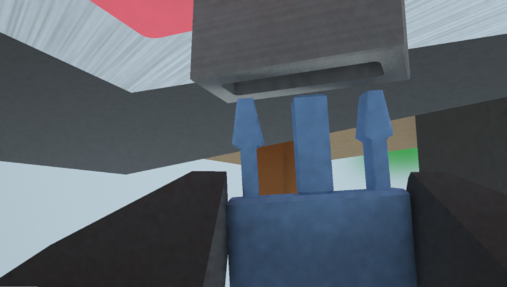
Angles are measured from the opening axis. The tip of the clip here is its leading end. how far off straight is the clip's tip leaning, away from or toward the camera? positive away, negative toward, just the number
-9°
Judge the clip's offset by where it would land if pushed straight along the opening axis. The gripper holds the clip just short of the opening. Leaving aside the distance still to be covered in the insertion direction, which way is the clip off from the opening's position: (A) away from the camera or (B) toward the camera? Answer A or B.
A
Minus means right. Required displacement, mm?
2 mm
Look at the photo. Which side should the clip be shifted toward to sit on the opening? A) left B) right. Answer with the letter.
A
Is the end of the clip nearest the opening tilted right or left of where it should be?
left
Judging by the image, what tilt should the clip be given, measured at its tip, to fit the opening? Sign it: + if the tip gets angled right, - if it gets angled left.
3°
